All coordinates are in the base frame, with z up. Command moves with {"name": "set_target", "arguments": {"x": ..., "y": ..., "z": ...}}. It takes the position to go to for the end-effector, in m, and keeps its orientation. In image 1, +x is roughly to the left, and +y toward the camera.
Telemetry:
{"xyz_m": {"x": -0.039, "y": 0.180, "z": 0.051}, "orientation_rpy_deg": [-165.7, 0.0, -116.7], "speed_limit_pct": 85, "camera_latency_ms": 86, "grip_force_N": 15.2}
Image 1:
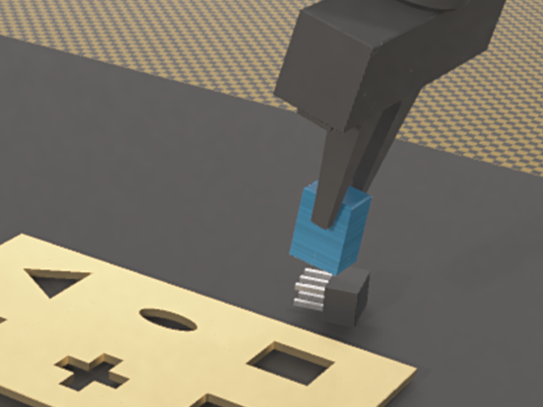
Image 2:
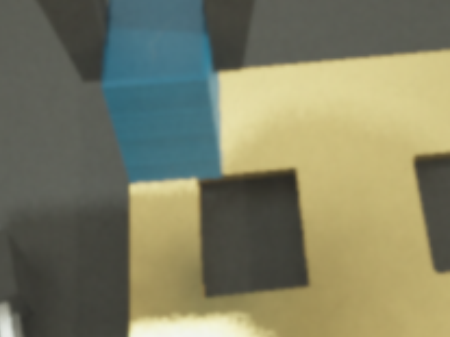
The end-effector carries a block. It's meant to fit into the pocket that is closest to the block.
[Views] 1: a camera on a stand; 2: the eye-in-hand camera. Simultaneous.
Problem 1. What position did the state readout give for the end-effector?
{"x": -0.039, "y": 0.180, "z": 0.051}

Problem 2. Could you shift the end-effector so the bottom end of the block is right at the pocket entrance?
{"name": "set_target", "arguments": {"x": -0.029, "y": 0.189, "z": 0.006}}

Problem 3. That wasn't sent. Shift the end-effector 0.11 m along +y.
{"name": "set_target", "arguments": {"x": -0.039, "y": 0.290, "z": 0.051}}
